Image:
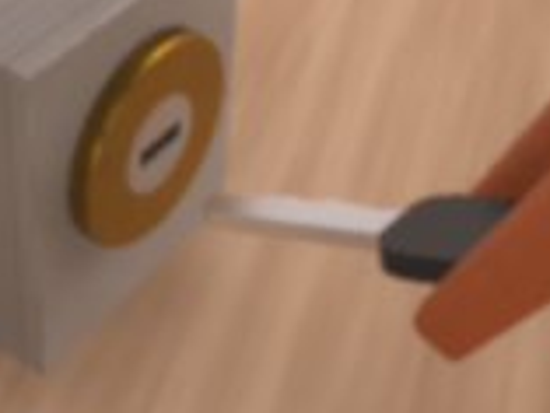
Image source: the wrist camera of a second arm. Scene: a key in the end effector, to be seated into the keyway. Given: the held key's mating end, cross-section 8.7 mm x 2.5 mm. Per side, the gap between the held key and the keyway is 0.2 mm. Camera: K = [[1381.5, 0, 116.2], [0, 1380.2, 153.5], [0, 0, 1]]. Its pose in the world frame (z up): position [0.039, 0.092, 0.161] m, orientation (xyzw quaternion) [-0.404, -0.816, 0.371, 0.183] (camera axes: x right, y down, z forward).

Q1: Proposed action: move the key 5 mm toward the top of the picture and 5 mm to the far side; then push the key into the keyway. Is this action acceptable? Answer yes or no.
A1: No. That move goes the wrong way. Swing the key's tail end 16.6 deg toward the bottom of the picture and 9.7 deg to the far side, pivoting on its leading end. Turn it 14.2 deg counterclockwise, as seen from its tail end. Move the key 5 mm toward the top of the picture and 5 mm to the near side. Then slide it straight in.
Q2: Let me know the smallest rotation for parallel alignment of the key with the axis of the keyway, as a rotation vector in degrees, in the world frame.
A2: [-18, 0, -6]
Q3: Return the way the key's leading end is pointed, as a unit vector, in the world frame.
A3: [0.10, -0.94, -0.31]
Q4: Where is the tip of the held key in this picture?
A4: (208, 205)
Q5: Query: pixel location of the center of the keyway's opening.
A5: (160, 144)
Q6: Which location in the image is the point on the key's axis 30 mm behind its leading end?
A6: (415, 232)
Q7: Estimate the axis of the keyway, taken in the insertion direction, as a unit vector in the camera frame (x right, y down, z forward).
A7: [-0.80, -0.40, 0.46]
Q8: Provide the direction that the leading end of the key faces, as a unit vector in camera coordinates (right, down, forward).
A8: [-0.81, -0.09, 0.58]
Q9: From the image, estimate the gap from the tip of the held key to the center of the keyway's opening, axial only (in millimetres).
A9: 8 mm
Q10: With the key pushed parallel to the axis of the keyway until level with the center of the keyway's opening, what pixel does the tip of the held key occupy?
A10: (159, 181)
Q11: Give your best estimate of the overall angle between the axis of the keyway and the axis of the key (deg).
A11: 19.2 deg
